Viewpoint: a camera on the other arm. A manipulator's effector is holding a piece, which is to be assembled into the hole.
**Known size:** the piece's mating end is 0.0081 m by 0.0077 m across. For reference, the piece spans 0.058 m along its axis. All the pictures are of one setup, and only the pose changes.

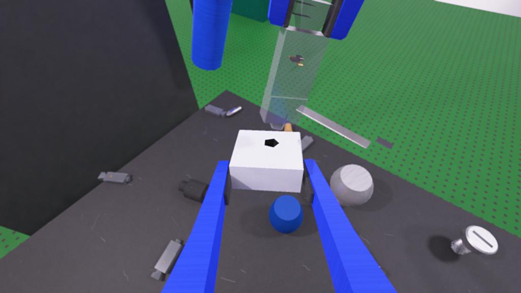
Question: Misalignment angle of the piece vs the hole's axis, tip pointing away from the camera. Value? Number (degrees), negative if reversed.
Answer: 1
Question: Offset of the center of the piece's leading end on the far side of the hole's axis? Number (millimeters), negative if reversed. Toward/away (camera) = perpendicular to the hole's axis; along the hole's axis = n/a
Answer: -4
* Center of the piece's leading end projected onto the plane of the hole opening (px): (275, 147)
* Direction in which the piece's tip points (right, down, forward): [-0.20, 0.76, 0.62]

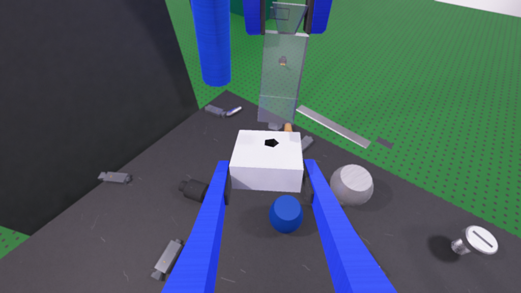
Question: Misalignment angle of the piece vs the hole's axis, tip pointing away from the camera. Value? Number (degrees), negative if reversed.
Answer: -2
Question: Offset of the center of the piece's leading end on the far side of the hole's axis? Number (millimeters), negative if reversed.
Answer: 0
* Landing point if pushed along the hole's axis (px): (273, 142)
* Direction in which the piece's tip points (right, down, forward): [-0.07, 0.81, 0.58]

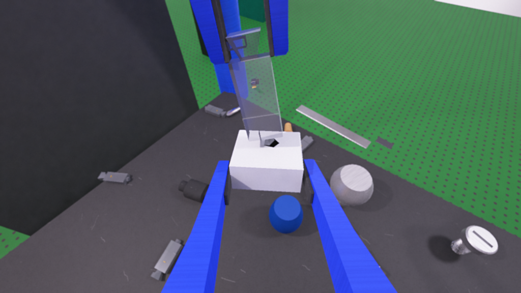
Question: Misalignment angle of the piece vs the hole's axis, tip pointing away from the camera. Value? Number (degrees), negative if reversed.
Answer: -1
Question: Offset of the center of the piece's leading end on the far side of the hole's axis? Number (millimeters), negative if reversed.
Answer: -2
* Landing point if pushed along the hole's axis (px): (267, 144)
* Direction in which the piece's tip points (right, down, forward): [0.19, 0.79, 0.58]

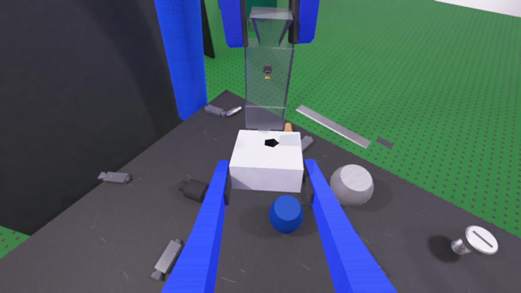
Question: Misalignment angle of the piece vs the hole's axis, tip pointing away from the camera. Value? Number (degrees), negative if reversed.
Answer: 12
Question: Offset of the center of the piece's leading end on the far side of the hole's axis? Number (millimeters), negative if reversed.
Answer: -3
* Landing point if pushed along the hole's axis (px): (263, 145)
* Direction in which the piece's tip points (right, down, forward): [-0.03, 0.65, 0.76]

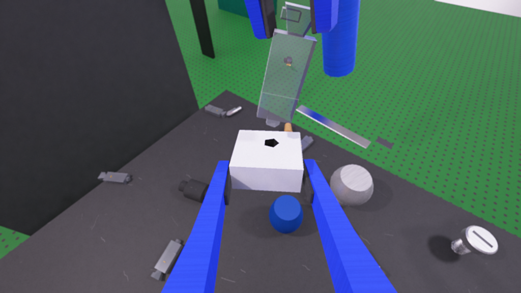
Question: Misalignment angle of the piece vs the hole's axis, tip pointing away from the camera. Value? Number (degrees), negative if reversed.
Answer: 0
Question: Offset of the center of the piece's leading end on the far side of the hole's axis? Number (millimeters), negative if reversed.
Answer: 4
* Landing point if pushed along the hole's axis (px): (271, 139)
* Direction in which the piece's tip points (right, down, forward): [-0.19, 0.77, 0.61]

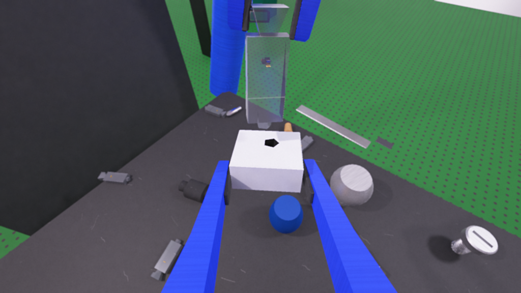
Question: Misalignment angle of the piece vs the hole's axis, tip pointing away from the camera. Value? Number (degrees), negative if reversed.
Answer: 1
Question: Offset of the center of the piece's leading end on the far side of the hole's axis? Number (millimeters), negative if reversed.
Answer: 2
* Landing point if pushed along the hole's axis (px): (263, 140)
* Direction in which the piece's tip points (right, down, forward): [-0.03, 0.78, 0.63]

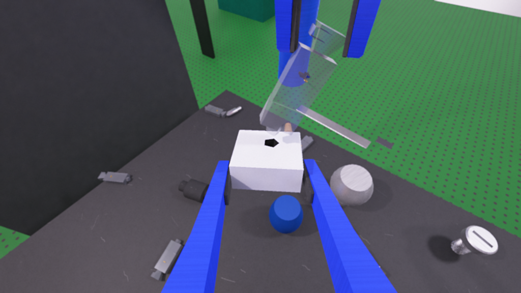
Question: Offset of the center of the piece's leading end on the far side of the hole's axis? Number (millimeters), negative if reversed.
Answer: 0
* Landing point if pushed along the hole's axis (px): (271, 142)
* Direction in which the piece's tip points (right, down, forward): [-0.42, 0.71, 0.56]

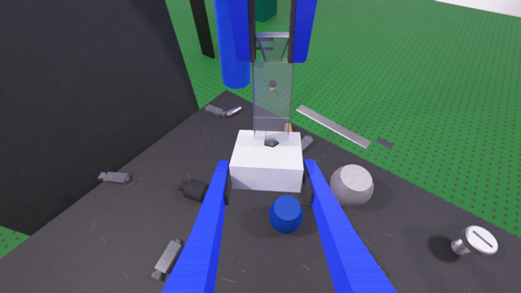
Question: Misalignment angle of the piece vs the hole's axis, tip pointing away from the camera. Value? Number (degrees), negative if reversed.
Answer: 0
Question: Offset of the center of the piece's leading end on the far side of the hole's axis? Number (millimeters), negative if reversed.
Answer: 0
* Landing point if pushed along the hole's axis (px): (271, 142)
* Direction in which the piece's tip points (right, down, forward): [0.01, 0.79, 0.61]
